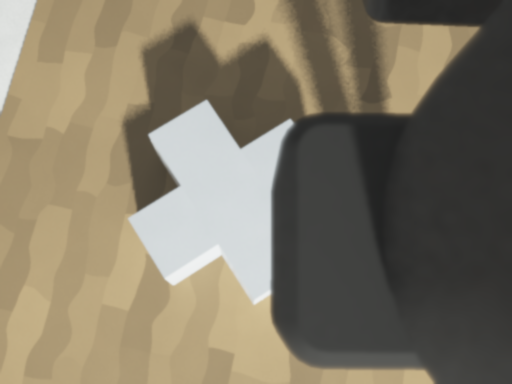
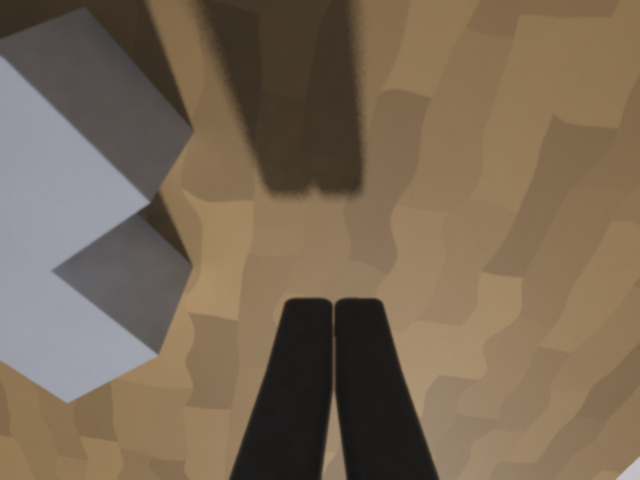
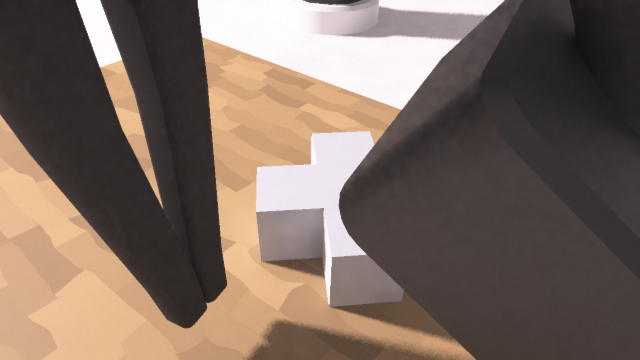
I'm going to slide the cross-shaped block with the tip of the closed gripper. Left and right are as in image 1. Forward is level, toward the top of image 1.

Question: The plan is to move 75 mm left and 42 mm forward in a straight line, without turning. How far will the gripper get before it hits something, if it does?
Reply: About 30 mm
